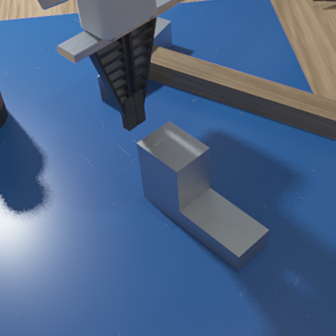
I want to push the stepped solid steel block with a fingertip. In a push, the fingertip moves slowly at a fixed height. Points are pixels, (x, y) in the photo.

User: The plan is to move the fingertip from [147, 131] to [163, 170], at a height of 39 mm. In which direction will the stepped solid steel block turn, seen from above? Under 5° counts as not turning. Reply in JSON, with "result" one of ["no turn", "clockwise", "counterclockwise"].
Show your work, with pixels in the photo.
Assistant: In the photo, it goes mostly down.
The center of mass is at [188, 189]. Projected to the push's height, it's at [188, 174].
The push's line passes left of the center of mass.
Pushing down, left of the center of mass, turns it counterclockwise.
Answer: {"result": "counterclockwise"}
